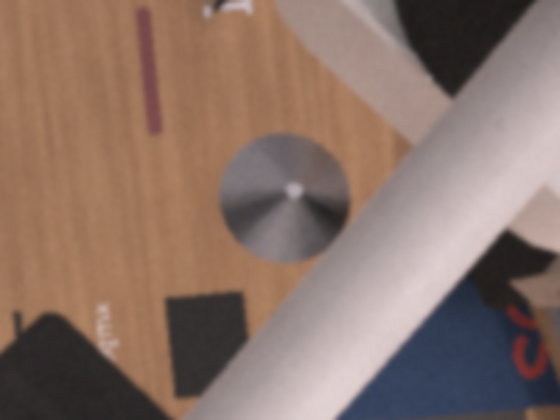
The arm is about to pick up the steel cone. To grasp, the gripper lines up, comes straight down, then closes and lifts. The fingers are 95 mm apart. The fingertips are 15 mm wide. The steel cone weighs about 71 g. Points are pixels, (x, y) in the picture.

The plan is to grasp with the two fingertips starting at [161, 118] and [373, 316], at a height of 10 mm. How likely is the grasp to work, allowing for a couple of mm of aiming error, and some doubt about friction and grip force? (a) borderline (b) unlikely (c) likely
b
